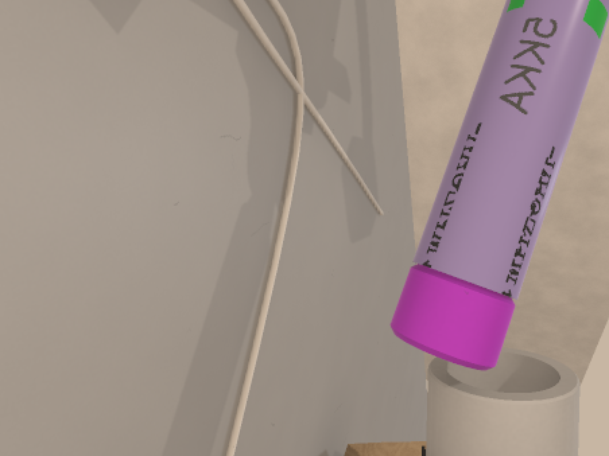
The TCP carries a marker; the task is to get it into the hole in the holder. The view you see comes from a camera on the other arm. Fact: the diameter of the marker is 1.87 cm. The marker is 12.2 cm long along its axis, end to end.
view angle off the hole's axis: 70 deg
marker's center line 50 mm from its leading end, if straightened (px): (447, 52)
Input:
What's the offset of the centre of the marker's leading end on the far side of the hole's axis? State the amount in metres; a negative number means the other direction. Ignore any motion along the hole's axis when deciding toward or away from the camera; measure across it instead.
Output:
-0.0086
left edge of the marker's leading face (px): (394, 331)
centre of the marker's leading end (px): (440, 349)
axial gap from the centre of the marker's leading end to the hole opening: 0.0057 m
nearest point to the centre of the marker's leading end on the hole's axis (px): (502, 338)
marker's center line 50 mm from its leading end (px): (531, 82)
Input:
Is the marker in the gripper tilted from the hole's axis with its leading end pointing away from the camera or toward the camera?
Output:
toward
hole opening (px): (501, 369)
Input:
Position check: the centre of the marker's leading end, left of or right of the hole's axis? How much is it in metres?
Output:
left, 0.0107 m
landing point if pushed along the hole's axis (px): (439, 383)
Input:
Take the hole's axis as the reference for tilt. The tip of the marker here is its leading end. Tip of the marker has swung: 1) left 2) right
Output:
1
